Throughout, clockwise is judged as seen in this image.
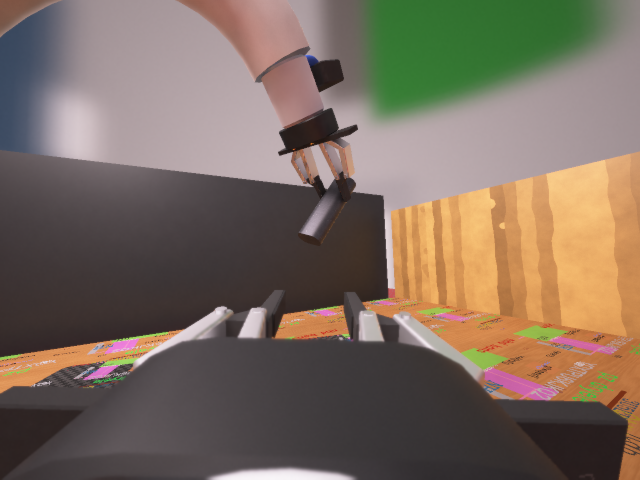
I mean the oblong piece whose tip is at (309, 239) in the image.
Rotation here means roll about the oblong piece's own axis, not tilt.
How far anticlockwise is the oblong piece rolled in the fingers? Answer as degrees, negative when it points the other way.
-14
